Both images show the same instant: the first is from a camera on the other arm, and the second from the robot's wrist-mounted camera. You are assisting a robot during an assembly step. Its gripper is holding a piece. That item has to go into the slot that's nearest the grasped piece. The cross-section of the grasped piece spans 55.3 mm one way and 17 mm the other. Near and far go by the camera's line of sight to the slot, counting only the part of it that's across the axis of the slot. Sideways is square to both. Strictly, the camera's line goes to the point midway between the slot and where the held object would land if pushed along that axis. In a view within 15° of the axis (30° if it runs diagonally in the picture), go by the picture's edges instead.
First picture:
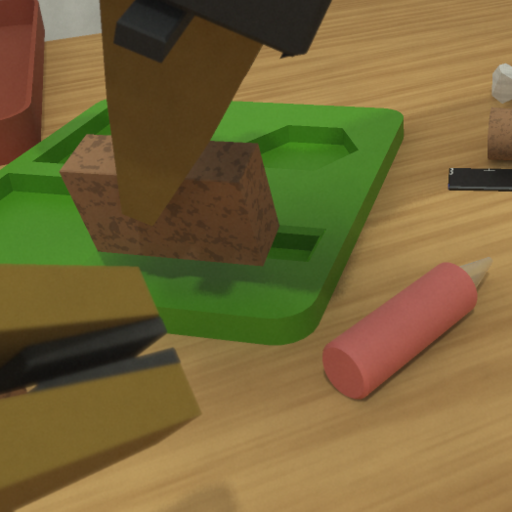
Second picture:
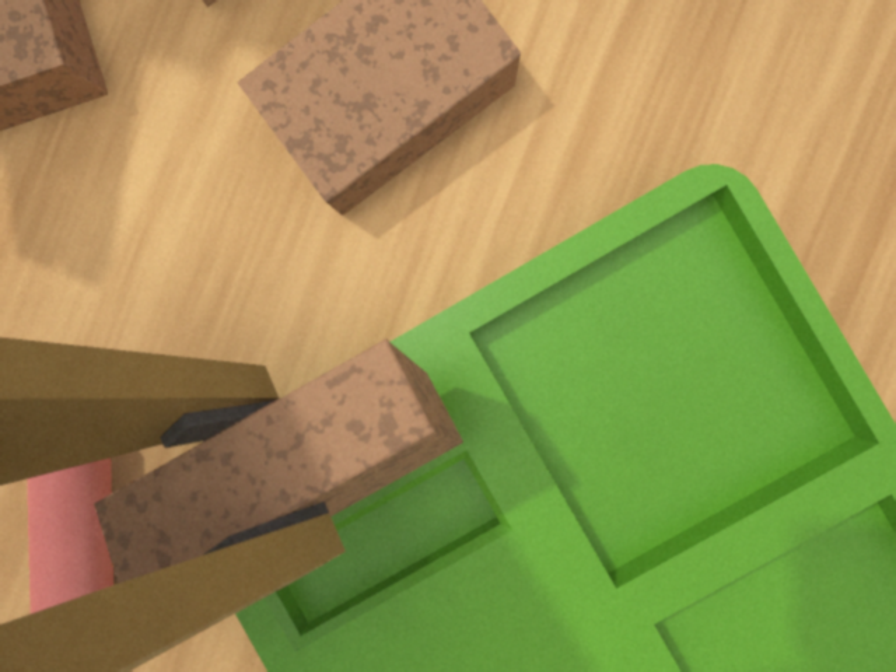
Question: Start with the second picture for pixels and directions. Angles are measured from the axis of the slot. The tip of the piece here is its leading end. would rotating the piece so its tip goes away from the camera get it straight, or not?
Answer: no

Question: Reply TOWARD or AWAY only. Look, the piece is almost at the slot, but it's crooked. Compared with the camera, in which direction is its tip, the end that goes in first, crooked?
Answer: AWAY

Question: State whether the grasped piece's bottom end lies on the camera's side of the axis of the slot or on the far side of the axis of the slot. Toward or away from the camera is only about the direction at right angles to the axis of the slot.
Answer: camera's side

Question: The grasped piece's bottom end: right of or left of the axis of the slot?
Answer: left

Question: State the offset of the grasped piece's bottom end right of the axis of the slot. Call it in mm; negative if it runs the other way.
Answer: -19

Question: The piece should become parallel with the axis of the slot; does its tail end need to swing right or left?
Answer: right

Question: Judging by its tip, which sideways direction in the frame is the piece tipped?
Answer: Right
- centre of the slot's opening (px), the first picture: (234, 237)
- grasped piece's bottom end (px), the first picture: (189, 239)
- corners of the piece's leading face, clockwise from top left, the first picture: (121, 214), (279, 226), (263, 267), (98, 252)
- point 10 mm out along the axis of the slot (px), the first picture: (231, 212)
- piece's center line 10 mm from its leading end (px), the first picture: (180, 217)
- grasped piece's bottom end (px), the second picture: (334, 469)
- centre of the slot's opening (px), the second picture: (380, 551)
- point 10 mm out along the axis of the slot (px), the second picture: (373, 569)
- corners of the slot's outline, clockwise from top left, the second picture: (261, 575), (463, 461), (501, 526), (298, 640)
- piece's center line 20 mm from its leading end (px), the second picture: (295, 469)
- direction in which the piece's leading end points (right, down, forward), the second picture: [0.16, 0.24, 0.96]
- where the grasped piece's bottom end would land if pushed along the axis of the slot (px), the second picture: (347, 455)
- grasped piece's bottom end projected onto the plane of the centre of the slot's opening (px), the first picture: (194, 273)
